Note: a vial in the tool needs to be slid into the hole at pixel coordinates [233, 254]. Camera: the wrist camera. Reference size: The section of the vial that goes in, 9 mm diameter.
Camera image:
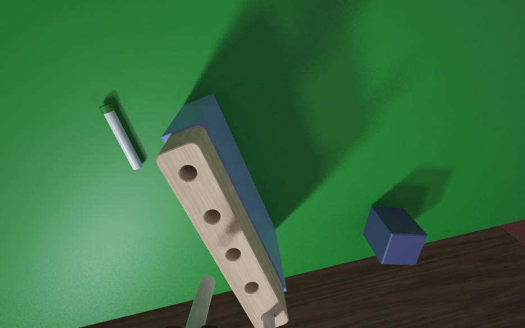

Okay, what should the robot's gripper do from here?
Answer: Tilt the vial's back end 6° to the right and 3° further from the camera, pivoting on its tip. Move the vial 15 mm to the right and 3 mm nearer to the camera. Then slide it straight in.
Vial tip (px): [207, 280]
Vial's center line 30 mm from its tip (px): [195, 323]
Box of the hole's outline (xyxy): [226, 248, 241, 260]
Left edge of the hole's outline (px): [226, 254]
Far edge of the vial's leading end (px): [207, 286]
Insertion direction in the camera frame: [-0.10, -0.40, 0.91]
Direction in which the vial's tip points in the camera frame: [0.01, -0.34, 0.94]
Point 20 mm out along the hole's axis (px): [233, 277]

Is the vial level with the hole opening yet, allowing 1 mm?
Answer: No
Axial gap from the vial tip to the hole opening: 19 mm
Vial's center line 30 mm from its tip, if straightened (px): [202, 326]
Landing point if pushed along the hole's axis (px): [210, 257]
